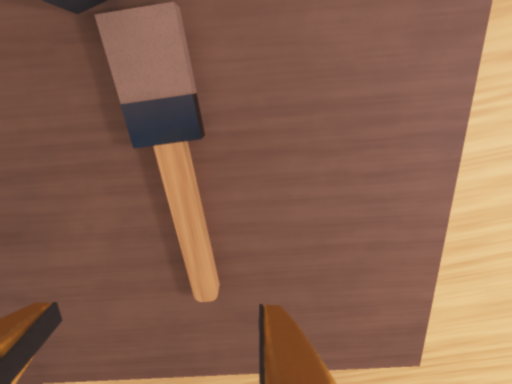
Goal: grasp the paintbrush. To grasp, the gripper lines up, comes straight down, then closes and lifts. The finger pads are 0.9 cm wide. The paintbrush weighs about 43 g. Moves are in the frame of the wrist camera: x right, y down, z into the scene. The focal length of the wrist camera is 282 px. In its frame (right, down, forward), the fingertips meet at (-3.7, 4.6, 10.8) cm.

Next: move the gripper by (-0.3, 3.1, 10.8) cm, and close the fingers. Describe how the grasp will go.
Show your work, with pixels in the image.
Open fingertips: (154, 292) and (254, 293)
Their height above the table: 0.8 cm
Way in: clear.
The fingers overlap it by 0.4 cm from their tips.
Width at the pads: 1.7 cm
Once gripped, the pads press on it head-on.
Weight: about 43 g
Center of mass: (172, 152), 11.0 cm horizontally from the middle of where it's gripped
The pads can hold that.
Answer: It's held firmly, and lifts cleanly.

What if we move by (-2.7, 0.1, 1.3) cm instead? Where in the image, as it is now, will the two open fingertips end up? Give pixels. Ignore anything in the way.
(19, 299) and (196, 301)

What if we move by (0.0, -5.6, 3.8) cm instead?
(111, 171) and (258, 173)

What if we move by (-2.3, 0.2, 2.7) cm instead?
(51, 290) and (210, 291)

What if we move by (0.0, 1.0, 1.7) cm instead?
(86, 316) and (258, 318)

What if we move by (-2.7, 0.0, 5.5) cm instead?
(79, 270) and (210, 272)

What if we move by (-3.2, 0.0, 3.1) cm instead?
(40, 284) and (194, 285)

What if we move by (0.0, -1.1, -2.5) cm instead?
(1, 308) and (259, 310)

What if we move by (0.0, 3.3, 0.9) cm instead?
(75, 380) and (258, 382)
